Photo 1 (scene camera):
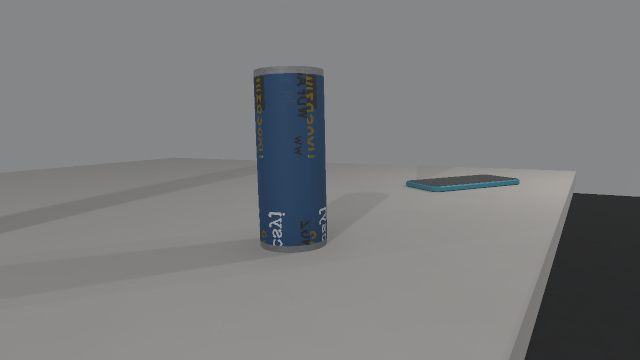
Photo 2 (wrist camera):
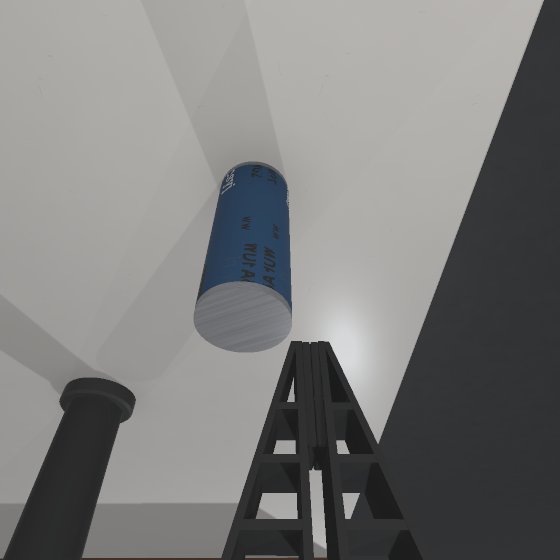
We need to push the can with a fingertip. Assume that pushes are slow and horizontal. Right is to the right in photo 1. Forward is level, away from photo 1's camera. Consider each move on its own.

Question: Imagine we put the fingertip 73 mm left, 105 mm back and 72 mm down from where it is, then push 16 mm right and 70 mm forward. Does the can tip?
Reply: Yes

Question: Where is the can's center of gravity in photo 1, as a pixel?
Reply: (291, 159)

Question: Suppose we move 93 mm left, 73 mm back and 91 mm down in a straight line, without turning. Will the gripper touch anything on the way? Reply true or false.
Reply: true
